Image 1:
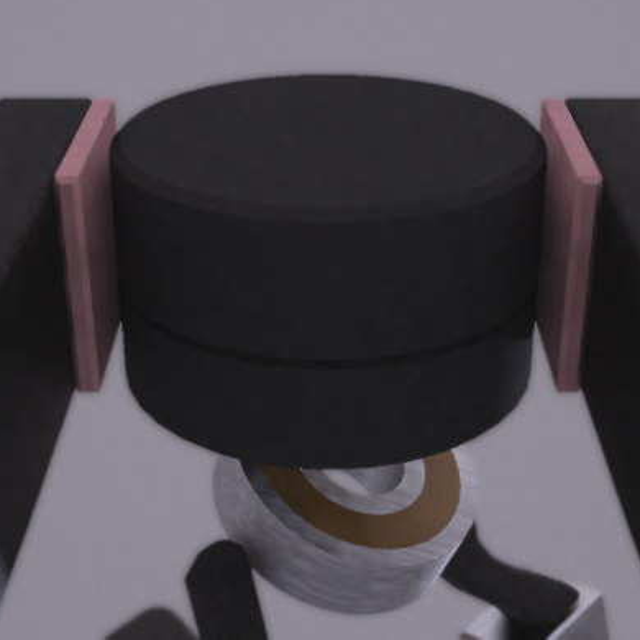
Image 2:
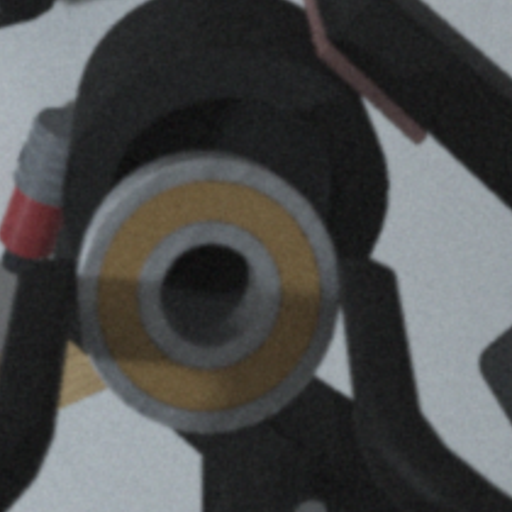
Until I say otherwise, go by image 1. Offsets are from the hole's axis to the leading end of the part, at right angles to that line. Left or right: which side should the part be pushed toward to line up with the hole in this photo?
left

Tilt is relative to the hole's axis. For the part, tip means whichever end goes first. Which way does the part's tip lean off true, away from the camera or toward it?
Toward

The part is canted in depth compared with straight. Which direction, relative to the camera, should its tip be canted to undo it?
Away from the camera

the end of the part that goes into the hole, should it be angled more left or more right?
left

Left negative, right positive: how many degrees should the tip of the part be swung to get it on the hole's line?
-20°

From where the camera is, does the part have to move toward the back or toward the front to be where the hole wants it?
front

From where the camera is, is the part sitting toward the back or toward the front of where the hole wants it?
back

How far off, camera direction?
2.0 mm too far from the camera.
